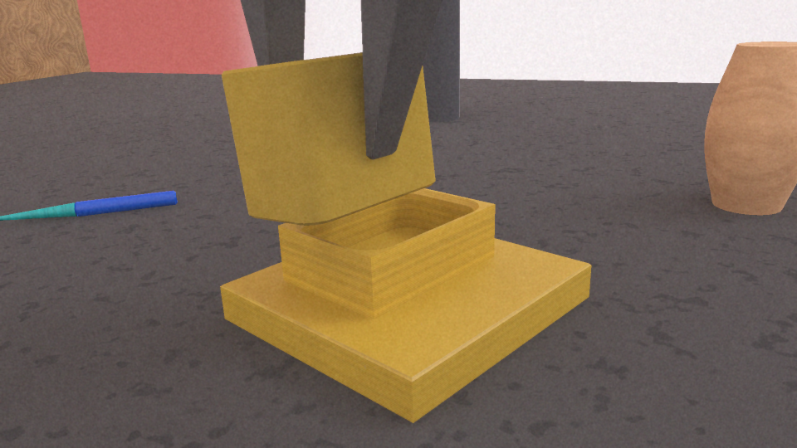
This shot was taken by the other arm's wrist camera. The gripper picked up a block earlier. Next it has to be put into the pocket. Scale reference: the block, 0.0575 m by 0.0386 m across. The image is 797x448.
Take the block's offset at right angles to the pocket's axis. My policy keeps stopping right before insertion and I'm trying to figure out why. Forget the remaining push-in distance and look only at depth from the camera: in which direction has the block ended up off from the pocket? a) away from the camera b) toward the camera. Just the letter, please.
b

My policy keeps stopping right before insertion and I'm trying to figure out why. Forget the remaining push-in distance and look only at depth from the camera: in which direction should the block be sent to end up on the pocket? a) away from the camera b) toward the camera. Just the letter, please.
a

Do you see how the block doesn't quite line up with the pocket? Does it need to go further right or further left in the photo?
It needs to go further right.

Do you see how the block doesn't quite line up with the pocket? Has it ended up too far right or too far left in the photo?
It's ended up too far left.

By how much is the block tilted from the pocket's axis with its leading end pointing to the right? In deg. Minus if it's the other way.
5

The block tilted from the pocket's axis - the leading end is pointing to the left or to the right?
Right

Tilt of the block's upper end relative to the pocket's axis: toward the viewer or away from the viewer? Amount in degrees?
5 degrees away
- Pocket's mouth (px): [389, 214]
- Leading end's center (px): [345, 198]
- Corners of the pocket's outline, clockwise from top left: [290, 224], [403, 186], [483, 204], [370, 251]
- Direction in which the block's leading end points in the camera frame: [0.13, 0.95, 0.27]
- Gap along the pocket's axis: 13.0 mm
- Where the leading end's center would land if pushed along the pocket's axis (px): [347, 235]
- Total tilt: 7 degrees
